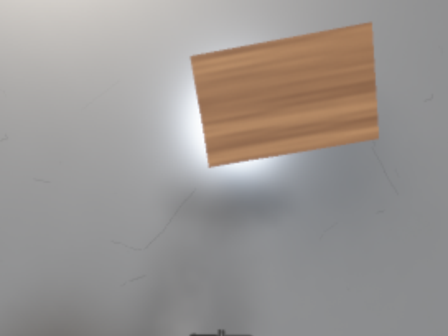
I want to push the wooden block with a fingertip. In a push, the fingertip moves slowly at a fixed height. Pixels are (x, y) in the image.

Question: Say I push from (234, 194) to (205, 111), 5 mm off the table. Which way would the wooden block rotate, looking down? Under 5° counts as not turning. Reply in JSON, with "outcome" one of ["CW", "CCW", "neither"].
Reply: {"outcome": "CW"}
